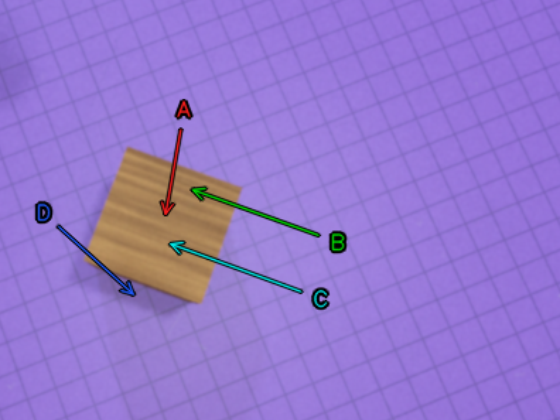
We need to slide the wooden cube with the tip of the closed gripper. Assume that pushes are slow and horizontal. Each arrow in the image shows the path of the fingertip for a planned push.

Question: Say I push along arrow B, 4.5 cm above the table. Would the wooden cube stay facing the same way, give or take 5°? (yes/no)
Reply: no
